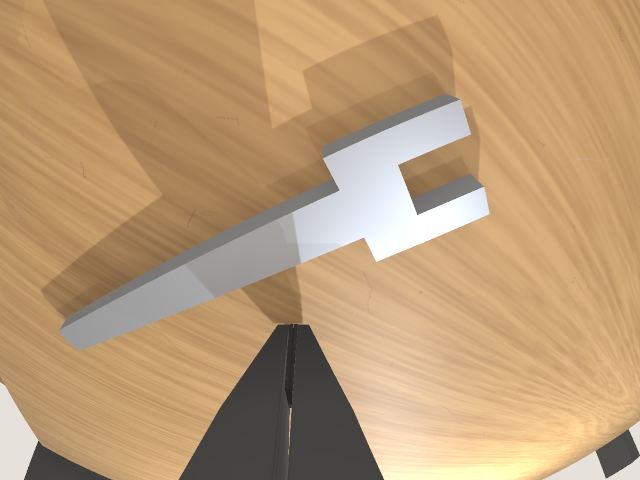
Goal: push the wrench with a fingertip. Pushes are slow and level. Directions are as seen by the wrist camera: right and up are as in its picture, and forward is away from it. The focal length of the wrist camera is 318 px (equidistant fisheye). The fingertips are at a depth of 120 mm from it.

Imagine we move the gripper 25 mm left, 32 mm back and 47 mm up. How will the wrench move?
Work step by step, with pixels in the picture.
The push goes from [294, 335] to [200, 205].
In the picture, it goes mostly up.
The center of mass is at [209, 269].
The push's line passes right of the center of mass.
Pushing up, right of the center of mass, turns it counterclockwise.
Answer: It slides, and turns counterclockwise by about 20° (seen from above).

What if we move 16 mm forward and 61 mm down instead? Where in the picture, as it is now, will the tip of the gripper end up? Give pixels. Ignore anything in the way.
[300, 438]
